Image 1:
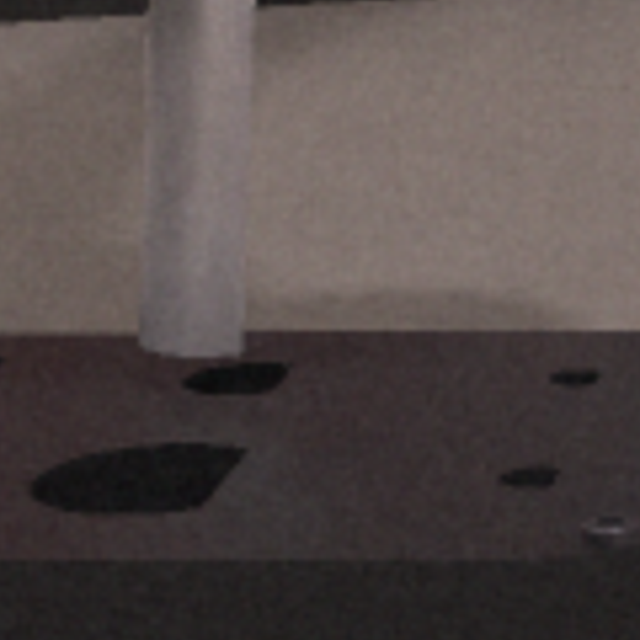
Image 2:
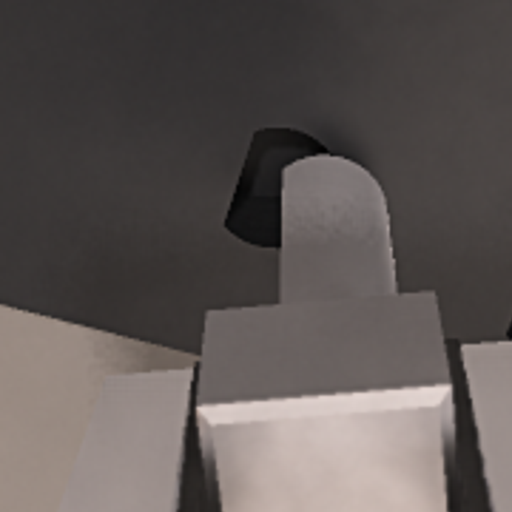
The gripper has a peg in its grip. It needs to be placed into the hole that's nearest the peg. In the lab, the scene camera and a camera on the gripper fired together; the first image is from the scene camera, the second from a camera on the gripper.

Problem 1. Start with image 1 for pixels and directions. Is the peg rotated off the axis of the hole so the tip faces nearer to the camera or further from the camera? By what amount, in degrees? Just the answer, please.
further, 1°
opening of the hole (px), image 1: (246, 378)
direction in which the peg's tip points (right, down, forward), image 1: [-0.05, 0.99, 0.10]
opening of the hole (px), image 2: (275, 188)
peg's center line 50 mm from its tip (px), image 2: (333, 470)
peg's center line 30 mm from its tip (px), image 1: (209, 61)
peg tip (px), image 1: (200, 341)
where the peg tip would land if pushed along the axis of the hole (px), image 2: (320, 198)
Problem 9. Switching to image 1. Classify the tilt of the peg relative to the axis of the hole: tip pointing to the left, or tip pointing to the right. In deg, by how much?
left, 4°
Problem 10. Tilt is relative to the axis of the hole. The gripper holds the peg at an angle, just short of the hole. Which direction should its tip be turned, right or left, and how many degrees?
Right, 4 degrees
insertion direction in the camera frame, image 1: [0.02, 1.00, 0.09]
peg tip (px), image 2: (323, 214)
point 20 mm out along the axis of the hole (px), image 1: (239, 193)
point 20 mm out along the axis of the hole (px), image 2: (287, 273)
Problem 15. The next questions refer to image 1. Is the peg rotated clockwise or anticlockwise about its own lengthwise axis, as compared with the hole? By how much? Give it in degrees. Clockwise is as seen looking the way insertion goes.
anticlockwise, 24°
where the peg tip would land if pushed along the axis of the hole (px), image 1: (201, 379)
